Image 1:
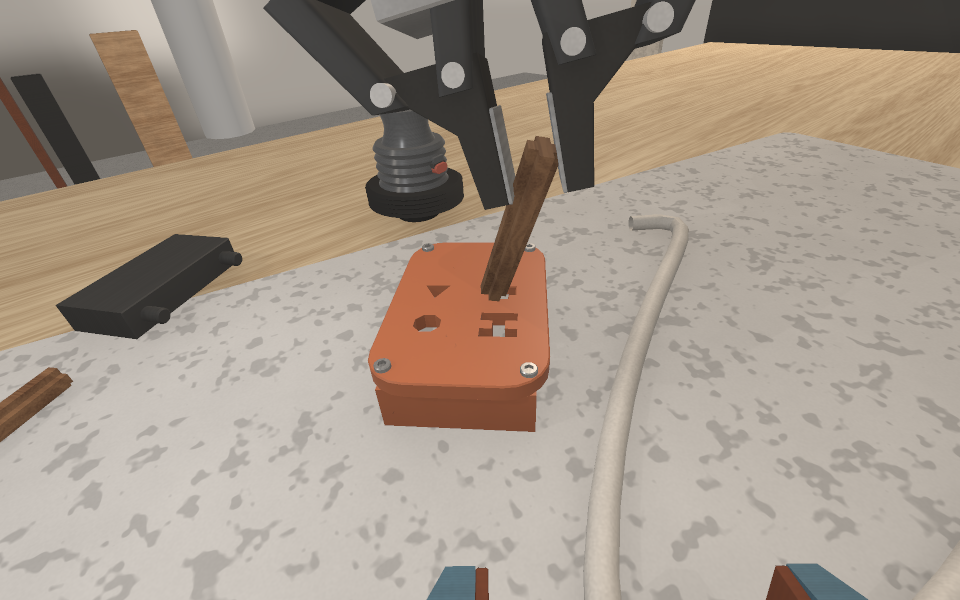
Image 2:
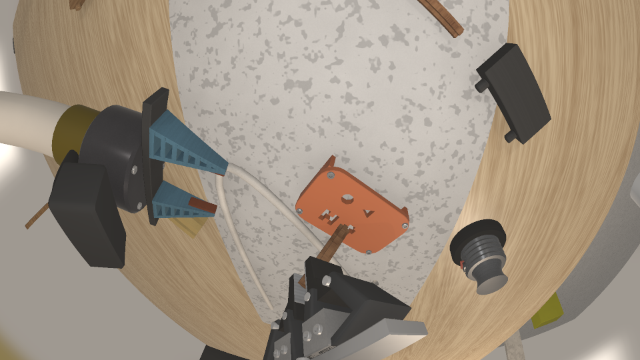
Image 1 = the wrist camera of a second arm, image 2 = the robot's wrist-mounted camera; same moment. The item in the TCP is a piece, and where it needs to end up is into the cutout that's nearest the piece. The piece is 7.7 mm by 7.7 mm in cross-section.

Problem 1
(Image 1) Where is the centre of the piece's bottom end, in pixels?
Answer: (493, 290)
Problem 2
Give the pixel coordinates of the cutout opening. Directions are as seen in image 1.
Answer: (501, 290)
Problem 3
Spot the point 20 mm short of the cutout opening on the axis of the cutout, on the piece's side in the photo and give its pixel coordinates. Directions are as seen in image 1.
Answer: (500, 233)
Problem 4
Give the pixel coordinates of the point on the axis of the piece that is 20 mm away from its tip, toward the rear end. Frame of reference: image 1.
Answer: (509, 244)
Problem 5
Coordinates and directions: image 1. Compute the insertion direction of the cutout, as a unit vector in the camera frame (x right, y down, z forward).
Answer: [0.05, 0.81, 0.58]
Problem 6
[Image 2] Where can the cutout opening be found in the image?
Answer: (348, 229)
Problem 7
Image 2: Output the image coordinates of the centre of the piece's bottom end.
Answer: (344, 227)
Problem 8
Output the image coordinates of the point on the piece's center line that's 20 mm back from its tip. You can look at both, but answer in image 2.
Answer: (329, 249)
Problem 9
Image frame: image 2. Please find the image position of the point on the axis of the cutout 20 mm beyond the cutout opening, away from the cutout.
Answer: (346, 251)
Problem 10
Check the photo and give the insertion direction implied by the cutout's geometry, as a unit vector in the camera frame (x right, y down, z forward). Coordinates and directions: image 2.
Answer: [0.17, -0.54, 0.82]
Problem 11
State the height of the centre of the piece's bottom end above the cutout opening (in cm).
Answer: 0.3 cm
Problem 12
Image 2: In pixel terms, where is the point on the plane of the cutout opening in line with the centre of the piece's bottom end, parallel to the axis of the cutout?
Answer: (344, 224)
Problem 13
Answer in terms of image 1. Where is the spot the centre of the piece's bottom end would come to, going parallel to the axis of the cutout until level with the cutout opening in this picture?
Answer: (493, 299)
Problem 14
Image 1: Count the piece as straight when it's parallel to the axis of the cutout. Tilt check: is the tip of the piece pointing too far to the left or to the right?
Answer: left
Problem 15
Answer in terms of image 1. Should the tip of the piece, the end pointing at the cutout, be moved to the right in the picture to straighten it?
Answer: Yes
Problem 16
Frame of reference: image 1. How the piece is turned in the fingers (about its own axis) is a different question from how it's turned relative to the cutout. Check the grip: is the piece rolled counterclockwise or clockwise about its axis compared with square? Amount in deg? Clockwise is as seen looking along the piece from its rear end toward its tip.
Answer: counterclockwise, 2.4°
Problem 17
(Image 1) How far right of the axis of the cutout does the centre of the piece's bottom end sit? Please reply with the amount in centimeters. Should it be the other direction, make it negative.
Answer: -0.3
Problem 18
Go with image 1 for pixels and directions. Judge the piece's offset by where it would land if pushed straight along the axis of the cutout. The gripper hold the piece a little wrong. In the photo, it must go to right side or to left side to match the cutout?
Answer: Right side
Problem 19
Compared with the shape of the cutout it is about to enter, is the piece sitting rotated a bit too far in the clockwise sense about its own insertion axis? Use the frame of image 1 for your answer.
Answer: No
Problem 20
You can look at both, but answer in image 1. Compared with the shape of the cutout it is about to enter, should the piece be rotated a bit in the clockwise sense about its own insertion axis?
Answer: Yes
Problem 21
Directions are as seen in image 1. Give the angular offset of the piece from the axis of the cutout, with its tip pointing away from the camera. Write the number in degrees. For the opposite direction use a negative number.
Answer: 15.9
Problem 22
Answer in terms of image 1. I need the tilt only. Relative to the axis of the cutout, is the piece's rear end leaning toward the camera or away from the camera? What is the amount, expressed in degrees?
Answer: toward, 15.9°
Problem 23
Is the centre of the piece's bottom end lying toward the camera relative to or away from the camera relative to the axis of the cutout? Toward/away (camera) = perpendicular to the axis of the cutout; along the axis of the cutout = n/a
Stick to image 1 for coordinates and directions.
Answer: toward
